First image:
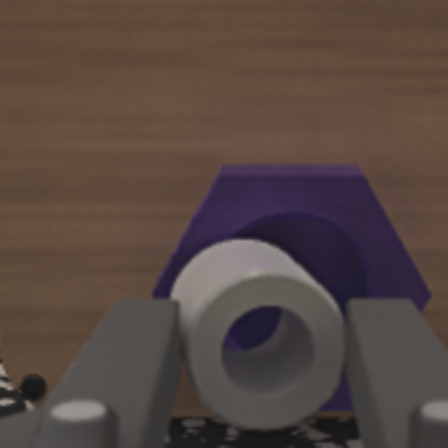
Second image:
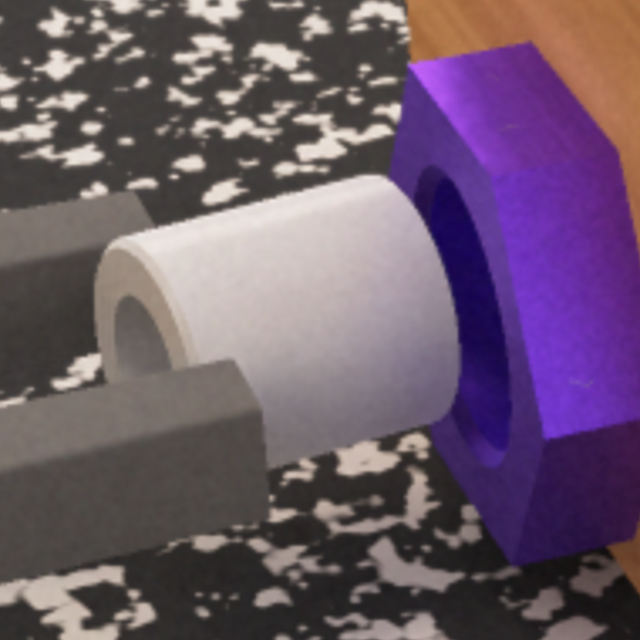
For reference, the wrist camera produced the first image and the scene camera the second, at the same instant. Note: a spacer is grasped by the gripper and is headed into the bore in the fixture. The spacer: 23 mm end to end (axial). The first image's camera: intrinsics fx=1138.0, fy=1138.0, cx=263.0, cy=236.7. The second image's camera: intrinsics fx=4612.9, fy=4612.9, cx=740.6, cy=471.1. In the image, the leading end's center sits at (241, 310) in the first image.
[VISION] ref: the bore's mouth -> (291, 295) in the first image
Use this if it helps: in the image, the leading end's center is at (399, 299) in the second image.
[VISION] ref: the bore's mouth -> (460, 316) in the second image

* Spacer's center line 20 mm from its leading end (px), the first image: (264, 345)
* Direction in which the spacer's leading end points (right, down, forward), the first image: [-0.17, -0.16, 0.97]
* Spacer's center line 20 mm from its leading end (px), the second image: (180, 358)
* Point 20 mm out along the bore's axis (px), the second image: (225, 366)
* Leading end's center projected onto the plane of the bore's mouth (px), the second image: (433, 291)
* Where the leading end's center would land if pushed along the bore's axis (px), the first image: (241, 305)
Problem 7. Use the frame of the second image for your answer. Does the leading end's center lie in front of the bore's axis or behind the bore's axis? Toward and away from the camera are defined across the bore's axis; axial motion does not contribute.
Behind
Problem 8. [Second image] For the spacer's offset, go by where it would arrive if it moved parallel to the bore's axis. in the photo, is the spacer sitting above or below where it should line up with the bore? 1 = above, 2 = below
1
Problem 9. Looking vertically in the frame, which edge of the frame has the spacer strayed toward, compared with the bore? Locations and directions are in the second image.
The top edge
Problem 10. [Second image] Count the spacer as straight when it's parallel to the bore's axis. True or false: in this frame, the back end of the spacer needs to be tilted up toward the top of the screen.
True
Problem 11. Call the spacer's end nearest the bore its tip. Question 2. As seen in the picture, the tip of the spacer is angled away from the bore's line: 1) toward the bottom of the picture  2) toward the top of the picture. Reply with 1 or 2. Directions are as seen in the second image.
2
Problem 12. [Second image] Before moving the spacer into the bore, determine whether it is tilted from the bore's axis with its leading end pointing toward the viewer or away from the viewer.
Away
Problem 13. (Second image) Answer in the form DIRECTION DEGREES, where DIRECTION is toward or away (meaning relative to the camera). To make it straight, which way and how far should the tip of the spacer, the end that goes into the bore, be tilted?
toward 9
